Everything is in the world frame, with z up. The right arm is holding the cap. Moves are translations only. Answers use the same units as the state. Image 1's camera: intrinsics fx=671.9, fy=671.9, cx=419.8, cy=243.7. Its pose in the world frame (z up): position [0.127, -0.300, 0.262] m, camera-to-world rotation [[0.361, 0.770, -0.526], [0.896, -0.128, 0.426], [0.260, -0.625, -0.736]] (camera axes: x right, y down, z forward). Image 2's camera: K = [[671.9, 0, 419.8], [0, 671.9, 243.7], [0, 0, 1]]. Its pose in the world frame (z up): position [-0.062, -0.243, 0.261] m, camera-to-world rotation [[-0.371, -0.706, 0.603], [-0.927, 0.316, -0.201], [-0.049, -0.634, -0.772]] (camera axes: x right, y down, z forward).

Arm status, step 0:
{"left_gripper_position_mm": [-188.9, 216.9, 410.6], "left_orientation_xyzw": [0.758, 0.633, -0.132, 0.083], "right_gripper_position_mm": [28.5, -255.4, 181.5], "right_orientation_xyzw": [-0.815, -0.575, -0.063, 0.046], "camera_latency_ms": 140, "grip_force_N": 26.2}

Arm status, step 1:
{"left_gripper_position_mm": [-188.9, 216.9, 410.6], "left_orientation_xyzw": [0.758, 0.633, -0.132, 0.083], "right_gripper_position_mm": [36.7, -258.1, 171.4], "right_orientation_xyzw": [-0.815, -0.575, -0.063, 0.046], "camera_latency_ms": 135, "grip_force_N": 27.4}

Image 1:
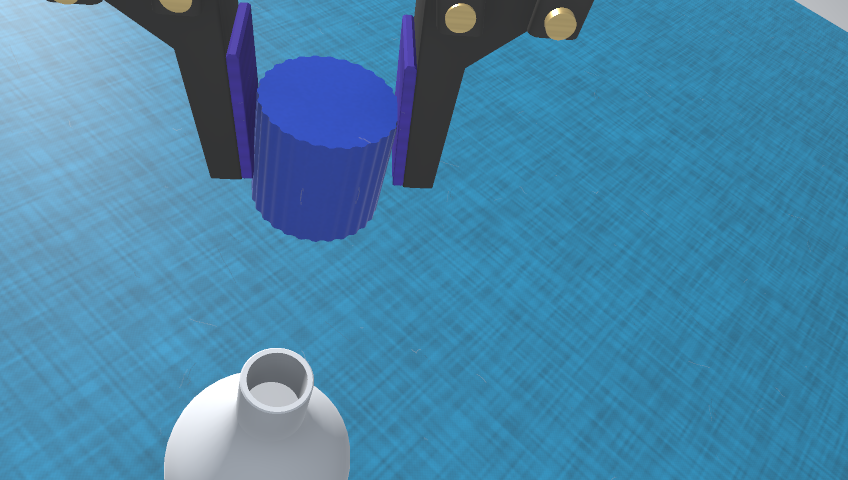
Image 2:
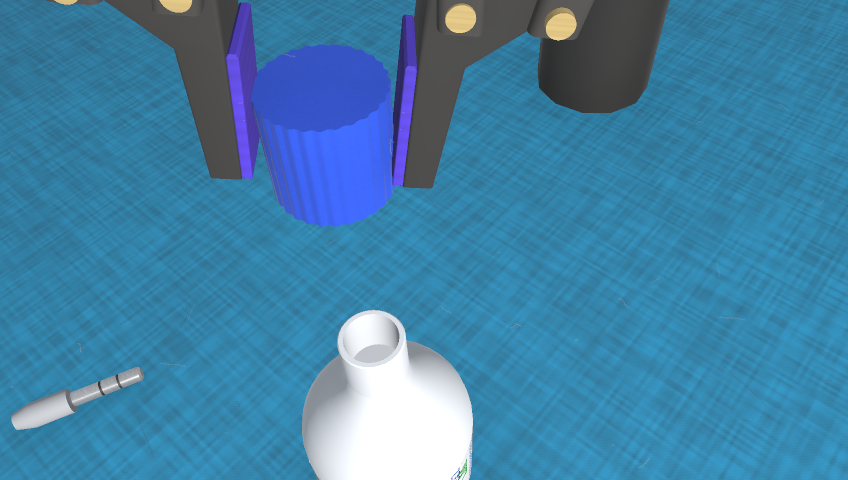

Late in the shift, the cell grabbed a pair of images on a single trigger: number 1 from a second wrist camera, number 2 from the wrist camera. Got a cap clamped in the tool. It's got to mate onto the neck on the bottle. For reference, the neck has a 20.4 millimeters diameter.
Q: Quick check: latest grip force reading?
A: 27.4 N

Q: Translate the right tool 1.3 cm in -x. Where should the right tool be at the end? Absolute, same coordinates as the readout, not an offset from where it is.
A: [23.7, -258.1, 171.4]
